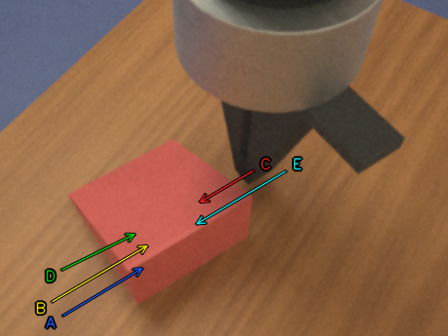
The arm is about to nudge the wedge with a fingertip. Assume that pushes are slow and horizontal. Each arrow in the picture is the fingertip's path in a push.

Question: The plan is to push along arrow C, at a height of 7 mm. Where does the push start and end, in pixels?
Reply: From (253, 170) to (200, 201)

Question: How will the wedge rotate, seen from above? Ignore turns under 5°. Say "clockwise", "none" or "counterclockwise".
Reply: none
